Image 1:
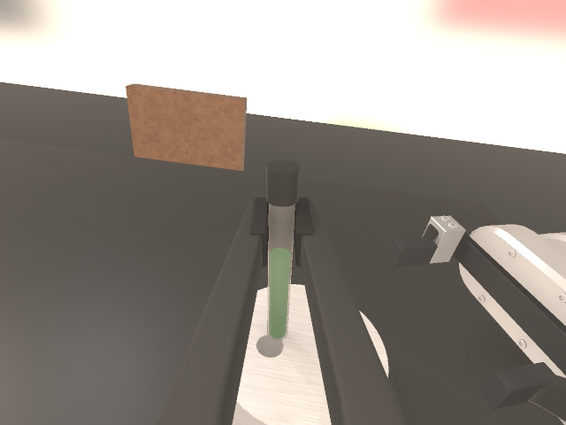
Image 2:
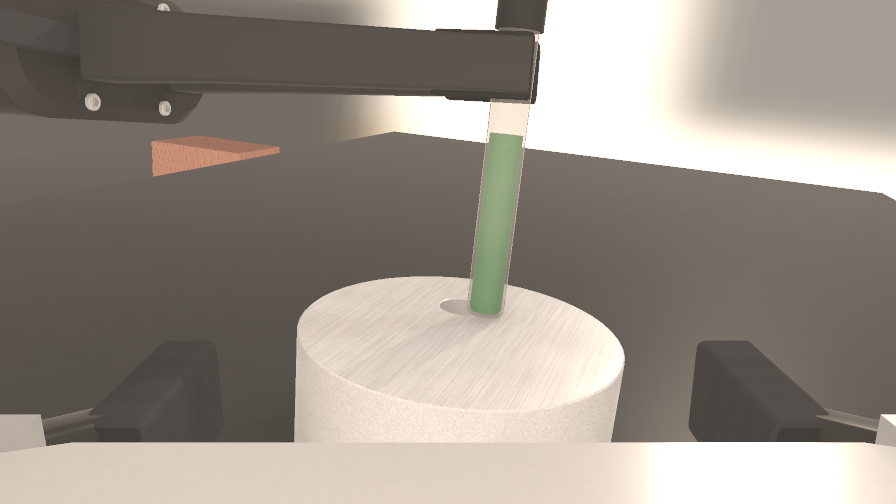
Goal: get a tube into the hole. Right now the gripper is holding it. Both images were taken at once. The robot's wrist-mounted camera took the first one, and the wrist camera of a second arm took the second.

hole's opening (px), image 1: [270, 345]
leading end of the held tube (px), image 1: [277, 333]
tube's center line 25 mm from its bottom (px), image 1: [278, 299]
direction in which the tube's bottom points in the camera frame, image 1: [-0.03, 0.87, 0.49]
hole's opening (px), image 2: [462, 306]
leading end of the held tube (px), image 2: [484, 312]
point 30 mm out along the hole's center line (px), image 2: [471, 211]
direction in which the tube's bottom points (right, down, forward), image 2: [-0.10, 0.97, 0.21]
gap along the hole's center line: 0.5 mm
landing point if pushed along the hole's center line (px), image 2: [484, 314]
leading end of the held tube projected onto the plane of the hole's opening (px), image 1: [277, 333]
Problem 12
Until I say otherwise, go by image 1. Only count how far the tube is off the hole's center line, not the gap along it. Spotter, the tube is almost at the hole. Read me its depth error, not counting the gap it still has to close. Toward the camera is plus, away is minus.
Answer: -8.0 mm
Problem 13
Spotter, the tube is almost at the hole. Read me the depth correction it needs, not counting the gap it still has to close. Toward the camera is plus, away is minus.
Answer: +8.0 mm
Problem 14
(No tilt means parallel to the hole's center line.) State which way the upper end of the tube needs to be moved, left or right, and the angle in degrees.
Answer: Right, 4 degrees
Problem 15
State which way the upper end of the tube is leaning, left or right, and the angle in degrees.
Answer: Left, 4 degrees
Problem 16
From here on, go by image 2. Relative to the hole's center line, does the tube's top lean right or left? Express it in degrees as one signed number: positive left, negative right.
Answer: -1
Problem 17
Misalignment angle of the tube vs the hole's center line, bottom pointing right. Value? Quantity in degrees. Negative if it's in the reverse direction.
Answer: -1
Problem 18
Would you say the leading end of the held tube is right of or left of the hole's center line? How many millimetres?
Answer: 7.0 mm right
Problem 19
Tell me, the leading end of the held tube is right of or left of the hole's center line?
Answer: right
